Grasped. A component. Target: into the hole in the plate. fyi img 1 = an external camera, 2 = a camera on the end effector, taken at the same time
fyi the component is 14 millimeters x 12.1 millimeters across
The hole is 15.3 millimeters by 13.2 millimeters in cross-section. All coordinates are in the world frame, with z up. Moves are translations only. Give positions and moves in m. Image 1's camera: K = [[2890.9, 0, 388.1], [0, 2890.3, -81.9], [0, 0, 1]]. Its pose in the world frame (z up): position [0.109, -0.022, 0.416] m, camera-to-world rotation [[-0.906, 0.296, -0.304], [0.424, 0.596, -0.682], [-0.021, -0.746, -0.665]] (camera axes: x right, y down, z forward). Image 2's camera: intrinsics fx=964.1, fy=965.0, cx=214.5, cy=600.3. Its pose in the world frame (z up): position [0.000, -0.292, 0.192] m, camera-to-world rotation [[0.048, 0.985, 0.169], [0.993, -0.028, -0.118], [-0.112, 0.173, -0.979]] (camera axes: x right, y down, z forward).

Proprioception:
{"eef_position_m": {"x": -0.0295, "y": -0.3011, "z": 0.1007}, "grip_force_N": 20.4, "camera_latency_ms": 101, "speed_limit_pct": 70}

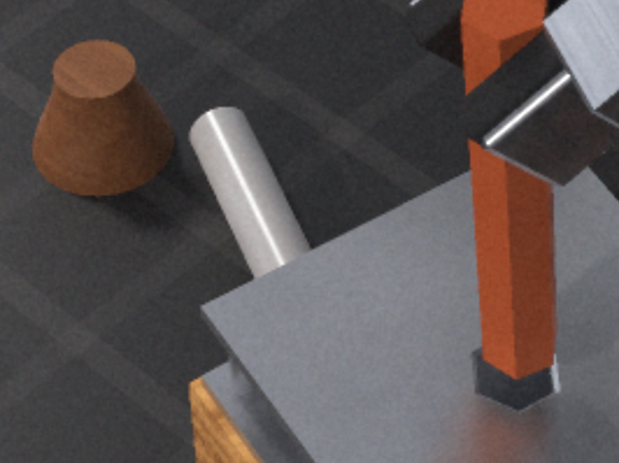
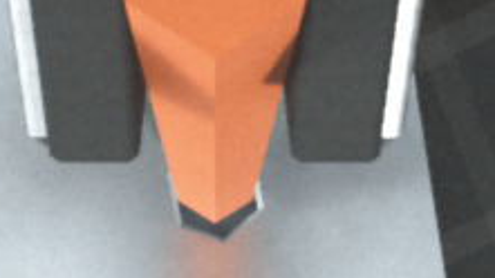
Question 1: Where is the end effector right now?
{"x": -0.0295, "y": -0.3011, "z": 0.1007}
